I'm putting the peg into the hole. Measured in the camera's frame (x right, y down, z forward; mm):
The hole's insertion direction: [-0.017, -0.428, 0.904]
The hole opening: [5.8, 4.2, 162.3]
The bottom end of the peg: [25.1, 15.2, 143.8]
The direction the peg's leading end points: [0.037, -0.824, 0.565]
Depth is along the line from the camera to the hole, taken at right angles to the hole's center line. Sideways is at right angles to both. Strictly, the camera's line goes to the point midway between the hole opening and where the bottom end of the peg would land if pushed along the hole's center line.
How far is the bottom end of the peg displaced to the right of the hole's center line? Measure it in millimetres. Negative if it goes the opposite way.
17.9
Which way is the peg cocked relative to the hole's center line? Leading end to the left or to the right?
Right
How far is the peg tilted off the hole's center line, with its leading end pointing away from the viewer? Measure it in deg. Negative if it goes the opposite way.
-29
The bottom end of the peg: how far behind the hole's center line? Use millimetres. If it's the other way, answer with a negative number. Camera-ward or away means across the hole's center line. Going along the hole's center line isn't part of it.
6.3
